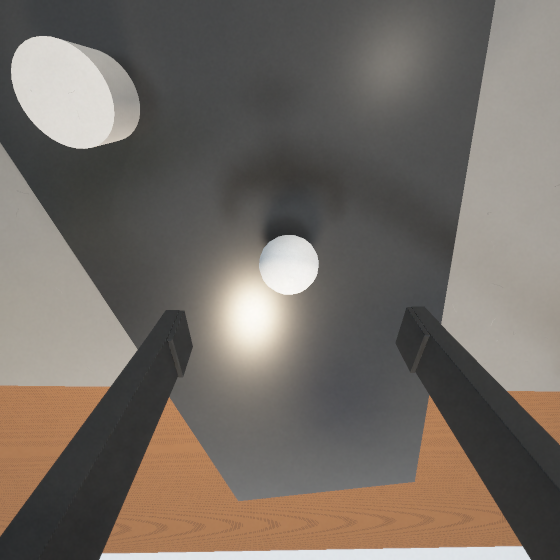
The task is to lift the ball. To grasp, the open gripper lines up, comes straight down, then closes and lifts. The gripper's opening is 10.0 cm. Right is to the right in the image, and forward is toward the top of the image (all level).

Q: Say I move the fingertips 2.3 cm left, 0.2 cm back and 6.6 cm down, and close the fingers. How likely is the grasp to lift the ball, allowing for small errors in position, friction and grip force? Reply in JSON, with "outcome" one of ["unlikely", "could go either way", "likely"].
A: {"outcome": "likely"}
